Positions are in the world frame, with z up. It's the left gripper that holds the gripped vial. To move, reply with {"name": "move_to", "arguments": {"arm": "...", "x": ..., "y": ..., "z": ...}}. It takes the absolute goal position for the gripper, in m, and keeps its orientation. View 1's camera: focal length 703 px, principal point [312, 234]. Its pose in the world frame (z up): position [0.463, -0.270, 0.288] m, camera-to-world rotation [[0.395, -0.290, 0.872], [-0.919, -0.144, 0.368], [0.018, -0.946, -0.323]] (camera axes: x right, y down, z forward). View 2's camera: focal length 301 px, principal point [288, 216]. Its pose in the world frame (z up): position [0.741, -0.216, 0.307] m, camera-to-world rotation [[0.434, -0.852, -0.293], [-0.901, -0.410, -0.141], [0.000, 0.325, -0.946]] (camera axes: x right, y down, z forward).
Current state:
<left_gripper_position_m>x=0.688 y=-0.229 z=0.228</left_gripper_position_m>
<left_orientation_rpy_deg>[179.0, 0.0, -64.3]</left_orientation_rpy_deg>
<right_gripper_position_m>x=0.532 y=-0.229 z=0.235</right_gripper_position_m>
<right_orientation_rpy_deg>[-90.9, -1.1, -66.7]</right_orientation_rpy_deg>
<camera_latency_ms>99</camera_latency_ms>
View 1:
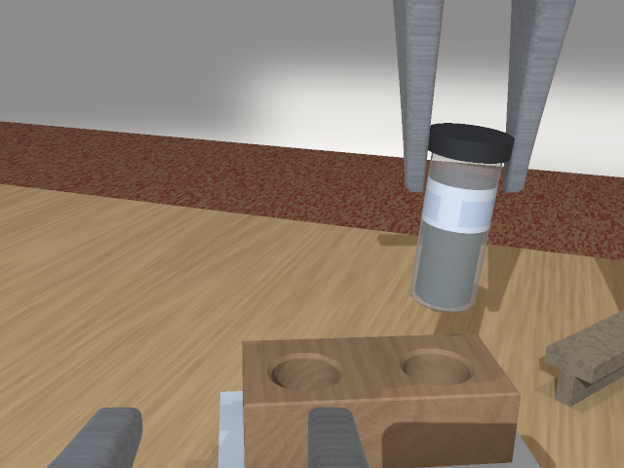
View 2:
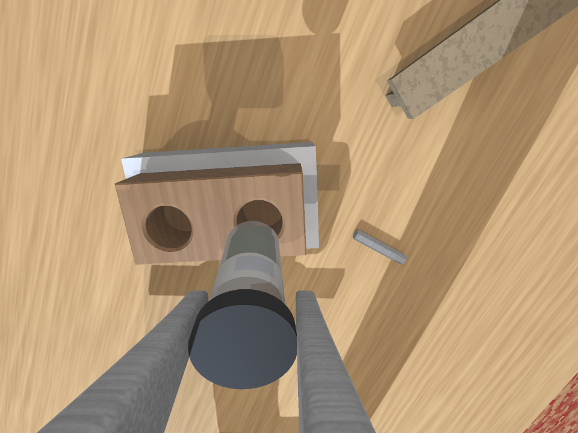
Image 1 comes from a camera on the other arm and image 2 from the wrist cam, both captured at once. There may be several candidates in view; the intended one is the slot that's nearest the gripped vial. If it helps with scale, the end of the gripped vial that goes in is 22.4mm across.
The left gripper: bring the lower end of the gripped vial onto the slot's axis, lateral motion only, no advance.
{"name": "move_to", "arguments": {"arm": "left", "x": 0.688, "y": -0.229, "z": 0.228}}

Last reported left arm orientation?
[179.0, 0.0, -64.3]
